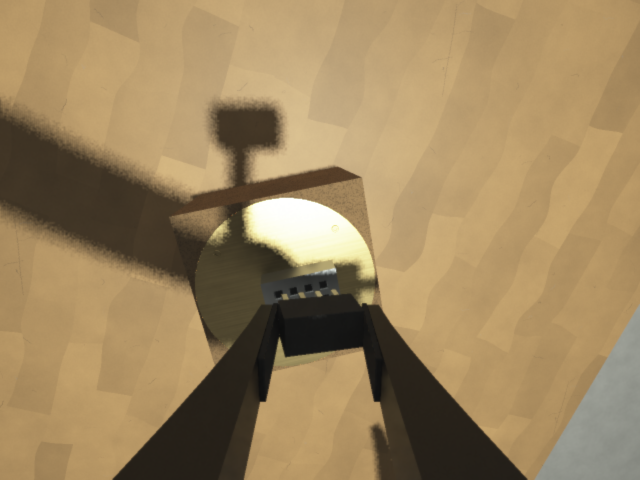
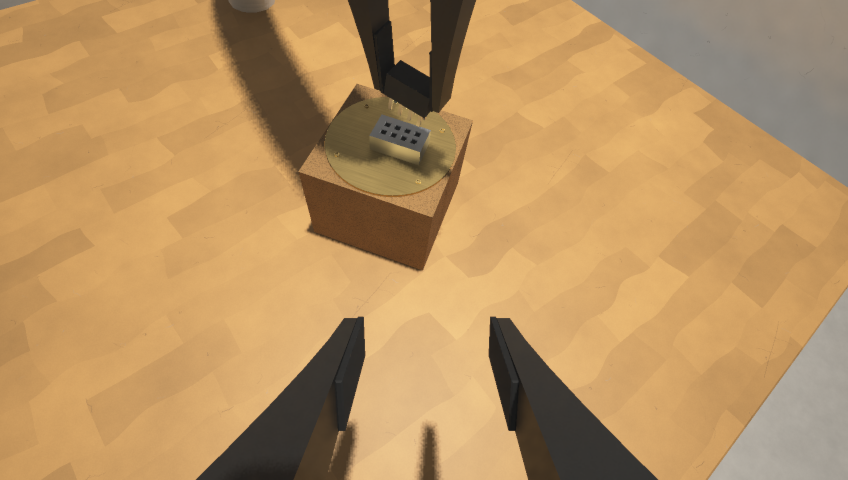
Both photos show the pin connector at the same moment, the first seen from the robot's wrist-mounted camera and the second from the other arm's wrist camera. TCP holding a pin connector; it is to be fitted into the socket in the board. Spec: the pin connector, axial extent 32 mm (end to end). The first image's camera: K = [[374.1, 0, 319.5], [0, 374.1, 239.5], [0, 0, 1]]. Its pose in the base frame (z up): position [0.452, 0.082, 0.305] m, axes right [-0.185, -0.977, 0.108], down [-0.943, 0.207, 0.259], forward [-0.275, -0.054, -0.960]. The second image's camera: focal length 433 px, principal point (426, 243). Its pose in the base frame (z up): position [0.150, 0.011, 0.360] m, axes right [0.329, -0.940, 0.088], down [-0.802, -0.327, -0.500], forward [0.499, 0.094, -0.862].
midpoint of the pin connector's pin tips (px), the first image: (309, 301)
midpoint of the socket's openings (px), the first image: (302, 296)
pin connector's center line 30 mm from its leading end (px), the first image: (323, 331)
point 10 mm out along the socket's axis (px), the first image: (303, 304)
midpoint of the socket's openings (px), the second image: (400, 132)
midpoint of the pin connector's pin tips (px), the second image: (407, 113)
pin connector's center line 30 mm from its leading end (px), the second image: (414, 81)
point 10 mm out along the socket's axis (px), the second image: (400, 122)
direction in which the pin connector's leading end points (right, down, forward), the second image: [-0.20, 0.44, 0.88]
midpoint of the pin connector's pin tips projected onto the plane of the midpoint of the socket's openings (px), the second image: (406, 130)
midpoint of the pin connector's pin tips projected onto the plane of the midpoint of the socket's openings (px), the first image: (306, 288)
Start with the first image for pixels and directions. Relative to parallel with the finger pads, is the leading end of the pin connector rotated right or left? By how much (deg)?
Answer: left, 13°
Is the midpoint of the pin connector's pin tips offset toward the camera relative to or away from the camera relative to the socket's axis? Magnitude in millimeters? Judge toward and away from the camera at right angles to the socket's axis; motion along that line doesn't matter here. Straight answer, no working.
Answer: toward, 4.2 mm
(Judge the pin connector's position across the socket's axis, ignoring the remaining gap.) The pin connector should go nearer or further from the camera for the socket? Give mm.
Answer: Further, 4.2 mm.
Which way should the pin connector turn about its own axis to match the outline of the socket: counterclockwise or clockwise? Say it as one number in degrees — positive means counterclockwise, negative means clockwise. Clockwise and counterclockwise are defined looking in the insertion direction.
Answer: +11
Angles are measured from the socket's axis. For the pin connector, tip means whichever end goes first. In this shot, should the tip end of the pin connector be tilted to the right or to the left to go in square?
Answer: It should be tilted to the right.
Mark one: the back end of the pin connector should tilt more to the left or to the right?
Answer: left
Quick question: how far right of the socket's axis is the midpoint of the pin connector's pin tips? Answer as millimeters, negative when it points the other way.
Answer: +2.7
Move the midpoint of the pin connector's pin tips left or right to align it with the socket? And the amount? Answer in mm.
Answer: left, 2.7 mm
